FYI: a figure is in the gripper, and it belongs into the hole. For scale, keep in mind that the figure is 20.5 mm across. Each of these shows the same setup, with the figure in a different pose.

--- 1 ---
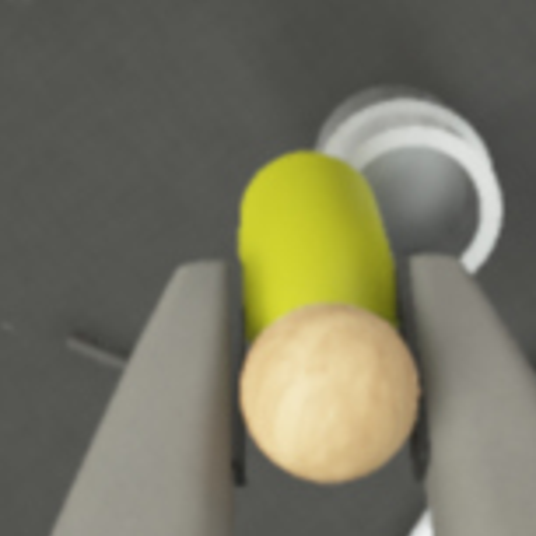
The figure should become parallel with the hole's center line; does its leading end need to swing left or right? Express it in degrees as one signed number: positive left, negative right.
-2.5
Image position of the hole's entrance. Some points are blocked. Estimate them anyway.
(413, 212)
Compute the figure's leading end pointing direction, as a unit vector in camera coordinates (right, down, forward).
[-0.01, -0.32, 0.95]
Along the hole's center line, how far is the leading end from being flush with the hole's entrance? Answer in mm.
Hard to tell from nearly end-on: probably 4 to 22 mm. A look from the side would help.

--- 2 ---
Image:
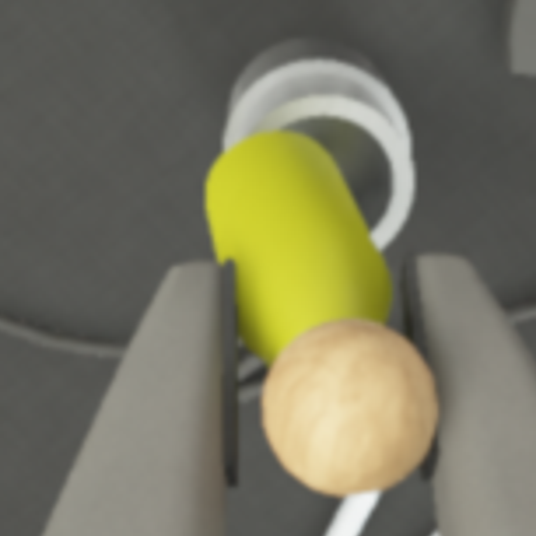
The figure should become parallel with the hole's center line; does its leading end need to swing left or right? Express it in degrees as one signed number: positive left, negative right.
-7.3
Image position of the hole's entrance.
(322, 184)
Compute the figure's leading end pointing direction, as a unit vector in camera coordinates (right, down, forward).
[-0.15, -0.42, 0.89]
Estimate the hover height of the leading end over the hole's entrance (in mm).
2

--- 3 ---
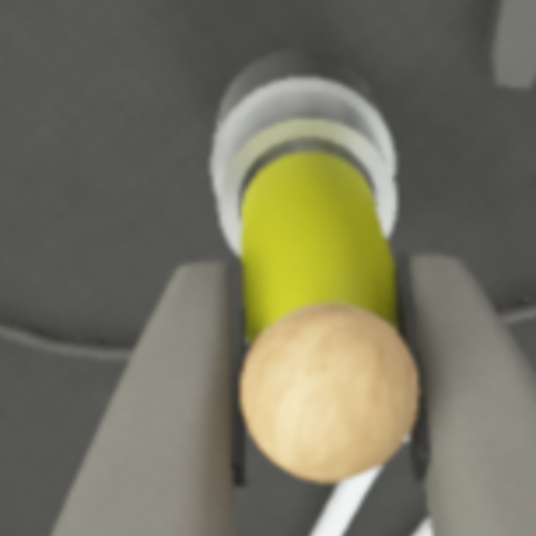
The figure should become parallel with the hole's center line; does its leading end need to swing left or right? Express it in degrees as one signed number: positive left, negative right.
0.0
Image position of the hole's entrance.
(307, 204)
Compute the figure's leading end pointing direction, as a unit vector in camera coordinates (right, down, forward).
[-0.01, -0.32, 0.95]
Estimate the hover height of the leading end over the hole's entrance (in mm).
5
